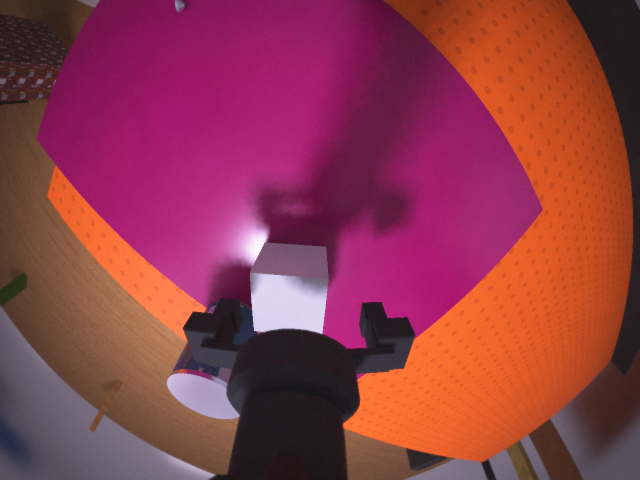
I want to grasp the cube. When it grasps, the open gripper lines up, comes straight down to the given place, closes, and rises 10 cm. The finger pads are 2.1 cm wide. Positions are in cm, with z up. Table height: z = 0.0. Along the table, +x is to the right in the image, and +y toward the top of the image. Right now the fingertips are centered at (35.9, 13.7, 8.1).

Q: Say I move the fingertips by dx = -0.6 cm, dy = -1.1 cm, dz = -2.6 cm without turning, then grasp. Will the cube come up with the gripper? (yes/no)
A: yes
